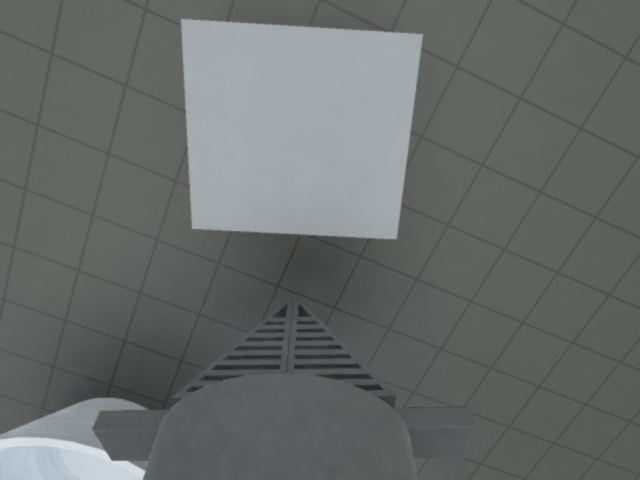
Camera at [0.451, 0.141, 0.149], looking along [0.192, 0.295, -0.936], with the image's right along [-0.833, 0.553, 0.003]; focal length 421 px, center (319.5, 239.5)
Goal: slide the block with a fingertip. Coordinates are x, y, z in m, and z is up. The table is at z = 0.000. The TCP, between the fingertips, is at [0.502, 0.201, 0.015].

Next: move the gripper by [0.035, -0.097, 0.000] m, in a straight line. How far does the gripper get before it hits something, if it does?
All the way

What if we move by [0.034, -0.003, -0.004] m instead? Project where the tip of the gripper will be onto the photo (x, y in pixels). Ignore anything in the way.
[215, 343]

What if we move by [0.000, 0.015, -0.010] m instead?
[317, 327]

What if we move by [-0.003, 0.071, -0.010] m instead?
[395, 415]

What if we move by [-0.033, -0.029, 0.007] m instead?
[325, 203]
